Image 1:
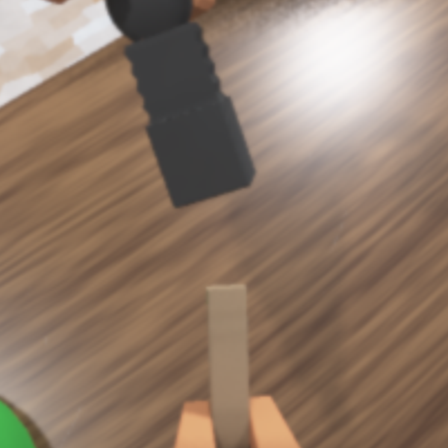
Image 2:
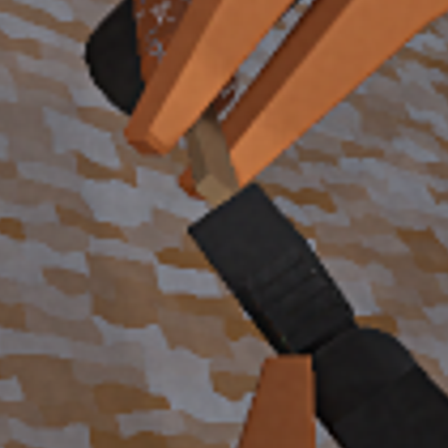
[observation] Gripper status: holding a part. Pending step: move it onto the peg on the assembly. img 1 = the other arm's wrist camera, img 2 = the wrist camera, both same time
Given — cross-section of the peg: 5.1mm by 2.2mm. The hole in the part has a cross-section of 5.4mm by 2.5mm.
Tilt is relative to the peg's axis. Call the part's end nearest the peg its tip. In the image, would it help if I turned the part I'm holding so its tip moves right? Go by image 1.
No
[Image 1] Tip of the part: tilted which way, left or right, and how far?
17° to the right
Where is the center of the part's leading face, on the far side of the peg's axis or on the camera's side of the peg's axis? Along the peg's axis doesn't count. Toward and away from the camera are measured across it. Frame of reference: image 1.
camera's side
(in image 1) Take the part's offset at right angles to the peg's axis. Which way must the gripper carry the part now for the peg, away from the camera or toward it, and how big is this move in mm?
Away from the camera, 1 mm.
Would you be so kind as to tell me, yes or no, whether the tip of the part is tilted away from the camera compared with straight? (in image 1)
Yes
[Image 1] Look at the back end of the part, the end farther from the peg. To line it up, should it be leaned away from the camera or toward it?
Away
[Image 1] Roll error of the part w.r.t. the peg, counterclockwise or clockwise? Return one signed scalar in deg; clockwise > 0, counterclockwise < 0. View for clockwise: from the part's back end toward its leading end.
15
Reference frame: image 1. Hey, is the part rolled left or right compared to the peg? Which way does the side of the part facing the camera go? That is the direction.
left
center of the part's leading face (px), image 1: (216, 191)
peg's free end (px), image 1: (225, 287)
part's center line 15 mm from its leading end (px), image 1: (178, 81)
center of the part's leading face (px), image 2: (246, 241)
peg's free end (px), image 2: (220, 197)
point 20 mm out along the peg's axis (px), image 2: (240, 274)
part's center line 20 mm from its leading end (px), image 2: (340, 358)
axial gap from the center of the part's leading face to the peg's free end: 13 mm
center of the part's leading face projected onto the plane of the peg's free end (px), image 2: (232, 195)
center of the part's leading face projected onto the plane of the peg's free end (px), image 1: (220, 288)
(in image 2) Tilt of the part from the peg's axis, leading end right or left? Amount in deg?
13° left
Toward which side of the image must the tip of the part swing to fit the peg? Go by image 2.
Right
